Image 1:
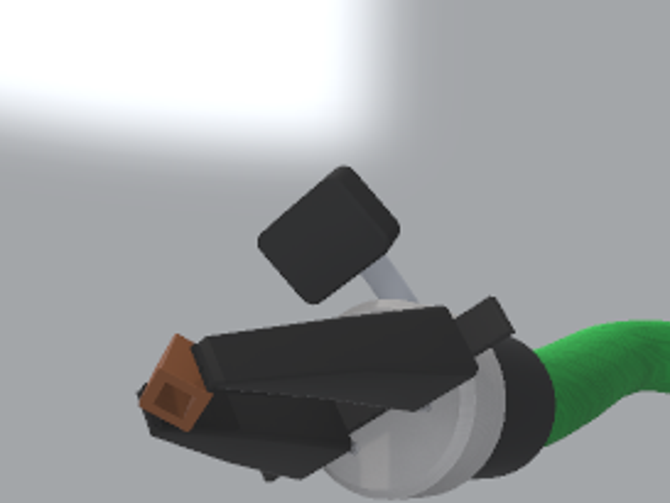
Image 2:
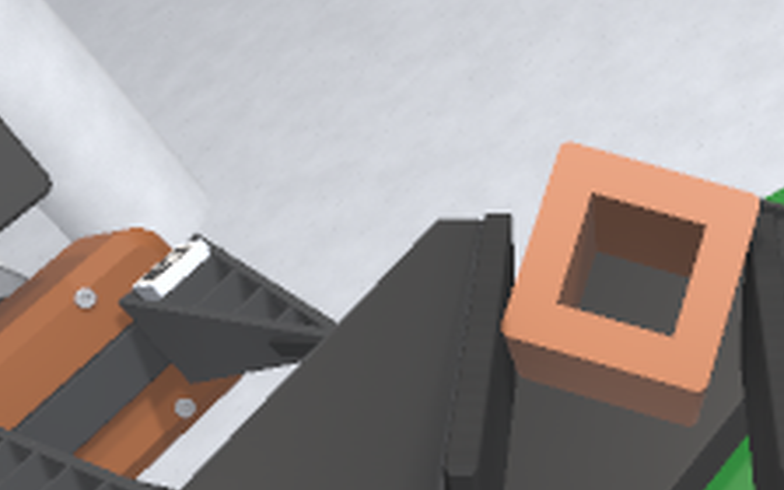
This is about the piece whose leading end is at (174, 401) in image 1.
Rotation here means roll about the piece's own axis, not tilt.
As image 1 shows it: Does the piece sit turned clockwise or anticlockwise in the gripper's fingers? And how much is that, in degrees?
anticlockwise, 17°
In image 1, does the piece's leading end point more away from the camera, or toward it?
toward
